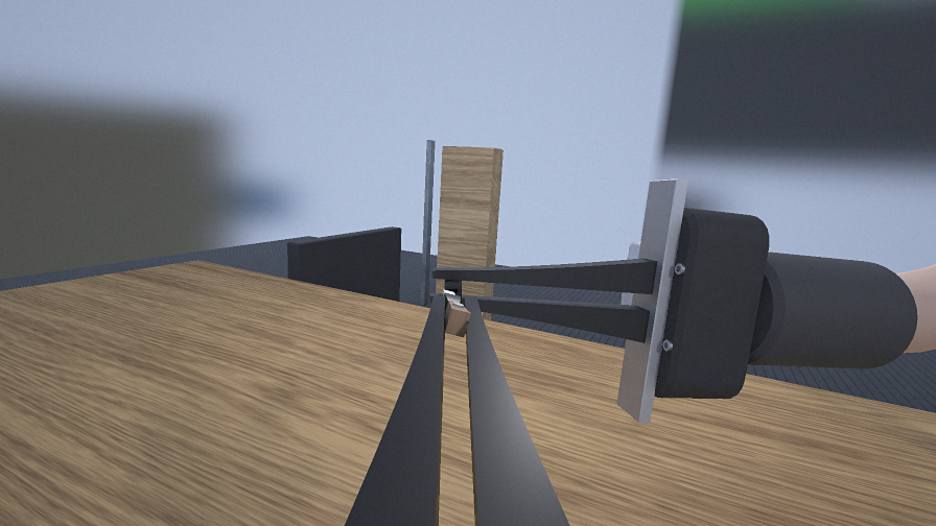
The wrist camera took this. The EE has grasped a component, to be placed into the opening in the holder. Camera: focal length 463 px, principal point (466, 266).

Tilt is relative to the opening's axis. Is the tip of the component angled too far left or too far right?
Too far left

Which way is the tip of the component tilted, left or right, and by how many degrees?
Left, 5 degrees

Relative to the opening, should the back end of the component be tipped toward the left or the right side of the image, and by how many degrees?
Toward the left side, 5 degrees

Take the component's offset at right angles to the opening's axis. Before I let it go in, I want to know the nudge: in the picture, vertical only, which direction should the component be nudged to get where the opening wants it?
Down

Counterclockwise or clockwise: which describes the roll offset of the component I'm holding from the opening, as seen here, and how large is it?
Clockwise, 16°.

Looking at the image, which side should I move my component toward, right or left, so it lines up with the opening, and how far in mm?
Right, 2.0 mm

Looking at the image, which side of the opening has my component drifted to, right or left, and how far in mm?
Left, 2.0 mm

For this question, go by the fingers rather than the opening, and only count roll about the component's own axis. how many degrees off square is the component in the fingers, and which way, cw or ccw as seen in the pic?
16° cw

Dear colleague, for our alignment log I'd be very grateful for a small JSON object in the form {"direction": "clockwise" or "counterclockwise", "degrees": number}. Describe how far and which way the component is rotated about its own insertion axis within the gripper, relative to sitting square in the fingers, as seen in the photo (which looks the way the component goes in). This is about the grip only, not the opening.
{"direction": "clockwise", "degrees": 16}

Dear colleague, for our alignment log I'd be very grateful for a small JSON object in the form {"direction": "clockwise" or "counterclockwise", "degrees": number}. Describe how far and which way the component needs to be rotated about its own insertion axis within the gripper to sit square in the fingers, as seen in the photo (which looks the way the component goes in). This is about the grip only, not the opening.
{"direction": "counterclockwise", "degrees": 16}
